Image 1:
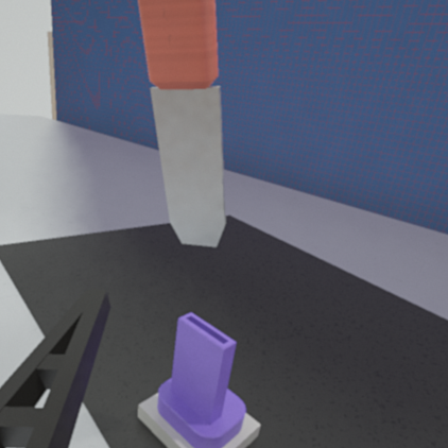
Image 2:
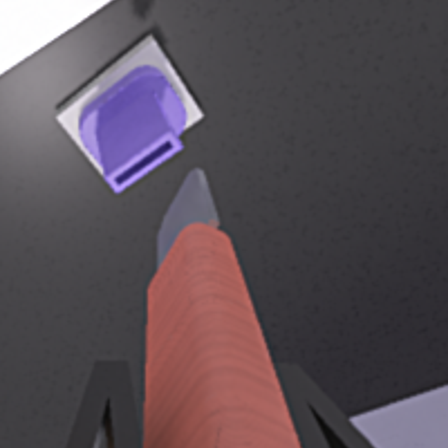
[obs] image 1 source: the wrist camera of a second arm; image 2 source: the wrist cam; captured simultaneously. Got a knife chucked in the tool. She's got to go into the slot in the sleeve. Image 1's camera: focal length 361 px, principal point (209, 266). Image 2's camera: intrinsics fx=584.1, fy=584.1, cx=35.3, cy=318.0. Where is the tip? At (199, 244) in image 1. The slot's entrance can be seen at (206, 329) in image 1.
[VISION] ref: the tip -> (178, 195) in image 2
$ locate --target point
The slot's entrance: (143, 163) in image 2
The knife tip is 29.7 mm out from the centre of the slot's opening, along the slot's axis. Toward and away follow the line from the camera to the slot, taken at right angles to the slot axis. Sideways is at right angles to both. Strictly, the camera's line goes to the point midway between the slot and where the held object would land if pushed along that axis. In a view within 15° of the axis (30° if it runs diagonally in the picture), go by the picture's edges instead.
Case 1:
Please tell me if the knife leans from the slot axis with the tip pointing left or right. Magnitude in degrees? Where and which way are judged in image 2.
right, 4 deg

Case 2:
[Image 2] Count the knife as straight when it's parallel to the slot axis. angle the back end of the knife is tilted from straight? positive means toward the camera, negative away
+15°

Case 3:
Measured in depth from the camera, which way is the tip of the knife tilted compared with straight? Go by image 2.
Away from the camera

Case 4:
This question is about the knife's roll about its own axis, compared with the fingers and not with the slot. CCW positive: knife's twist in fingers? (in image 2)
-22°

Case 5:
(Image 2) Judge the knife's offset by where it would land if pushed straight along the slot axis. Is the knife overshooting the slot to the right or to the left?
right

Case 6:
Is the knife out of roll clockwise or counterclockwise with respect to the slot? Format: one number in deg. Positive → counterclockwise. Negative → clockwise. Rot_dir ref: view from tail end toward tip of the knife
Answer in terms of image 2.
29

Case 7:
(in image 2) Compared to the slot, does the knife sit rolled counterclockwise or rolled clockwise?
counterclockwise

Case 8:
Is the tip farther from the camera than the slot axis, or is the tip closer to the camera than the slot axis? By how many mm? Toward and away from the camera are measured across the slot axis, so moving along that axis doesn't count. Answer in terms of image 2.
closer, 4 mm

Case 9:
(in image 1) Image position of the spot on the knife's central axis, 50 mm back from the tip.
(182, 63)

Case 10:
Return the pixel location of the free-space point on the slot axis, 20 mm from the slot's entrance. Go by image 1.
(214, 277)

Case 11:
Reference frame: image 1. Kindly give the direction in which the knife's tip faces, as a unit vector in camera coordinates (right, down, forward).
[0.06, 0.79, 0.61]

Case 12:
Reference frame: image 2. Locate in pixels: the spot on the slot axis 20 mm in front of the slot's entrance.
(154, 197)

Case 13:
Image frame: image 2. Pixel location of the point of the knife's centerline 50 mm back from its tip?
(189, 277)

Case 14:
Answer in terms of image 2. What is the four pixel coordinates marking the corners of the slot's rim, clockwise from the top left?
(113, 179), (168, 139), (174, 147), (118, 186)

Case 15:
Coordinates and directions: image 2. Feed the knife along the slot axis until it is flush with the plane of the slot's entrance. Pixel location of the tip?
(158, 143)

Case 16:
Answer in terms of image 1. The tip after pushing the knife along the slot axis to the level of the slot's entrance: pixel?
(189, 322)
